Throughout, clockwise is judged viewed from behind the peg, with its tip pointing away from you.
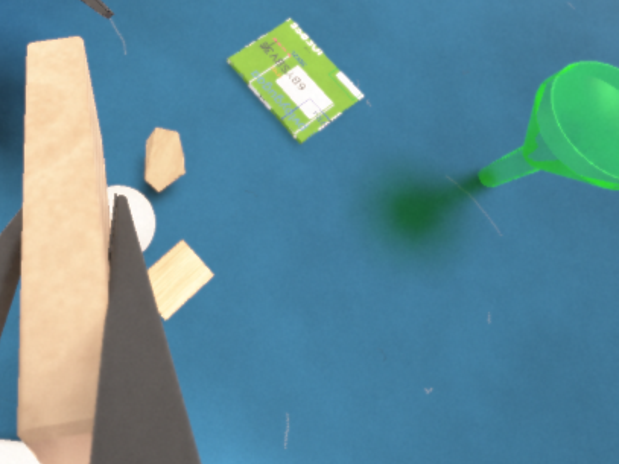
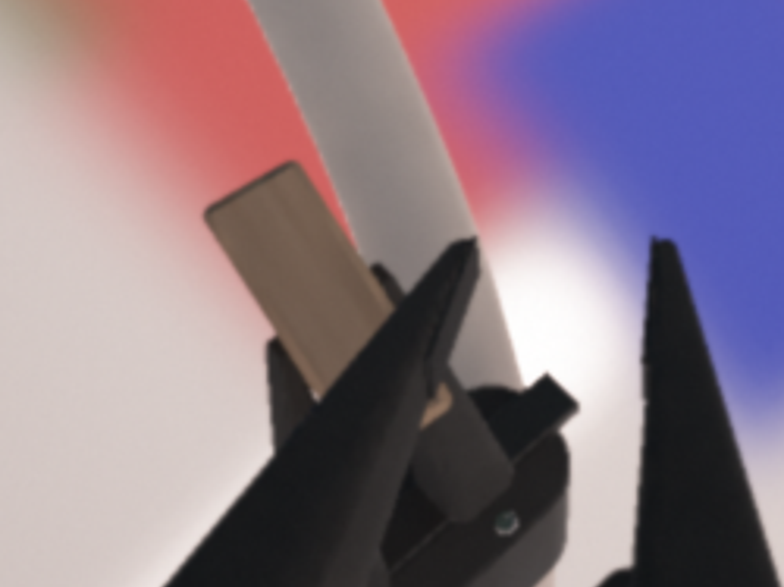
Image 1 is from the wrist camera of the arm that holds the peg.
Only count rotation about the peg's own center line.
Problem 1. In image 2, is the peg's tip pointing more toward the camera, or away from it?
toward

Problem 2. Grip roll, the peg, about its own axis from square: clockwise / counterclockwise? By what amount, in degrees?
4° counterclockwise

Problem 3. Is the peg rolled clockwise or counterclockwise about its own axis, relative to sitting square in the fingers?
counterclockwise
